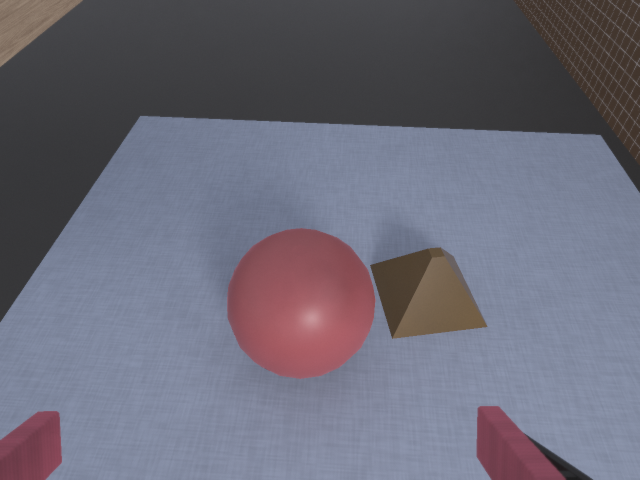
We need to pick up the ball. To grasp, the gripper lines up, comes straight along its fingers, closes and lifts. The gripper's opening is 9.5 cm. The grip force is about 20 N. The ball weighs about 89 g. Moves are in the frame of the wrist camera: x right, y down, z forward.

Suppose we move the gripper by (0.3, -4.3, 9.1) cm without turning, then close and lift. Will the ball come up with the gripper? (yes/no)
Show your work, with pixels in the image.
Open fingertips: (187, 245) and (410, 243)
Their height above the table: 5.9 cm
Way in: clear.
The fingers overlap it by 1.5 cm from their tips.
They meet a corner or a slope.
That's too steep for friction to hold.
Answer: no
